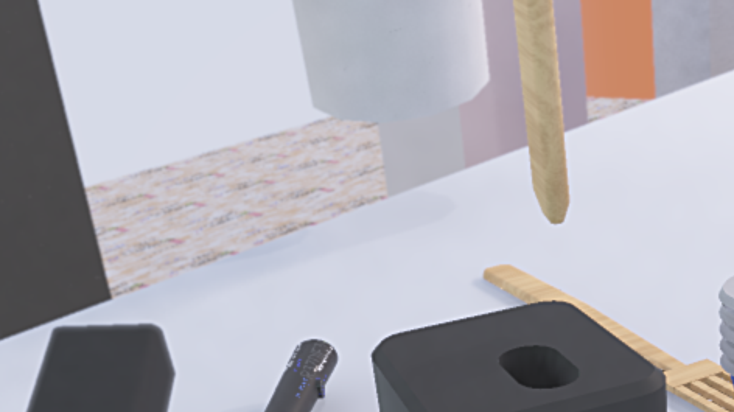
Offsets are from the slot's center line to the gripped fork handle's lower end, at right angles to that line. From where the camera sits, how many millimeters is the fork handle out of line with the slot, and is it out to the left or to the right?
5 mm, to the right

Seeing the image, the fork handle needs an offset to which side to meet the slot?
The left

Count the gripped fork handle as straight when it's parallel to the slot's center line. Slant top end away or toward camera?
away

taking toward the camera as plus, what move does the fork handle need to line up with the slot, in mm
+13 mm

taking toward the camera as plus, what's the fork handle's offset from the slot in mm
-13 mm

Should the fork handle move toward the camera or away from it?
toward

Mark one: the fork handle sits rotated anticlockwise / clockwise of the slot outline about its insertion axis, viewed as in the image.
clockwise

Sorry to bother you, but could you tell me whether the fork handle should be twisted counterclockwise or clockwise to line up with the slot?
Counterclockwise
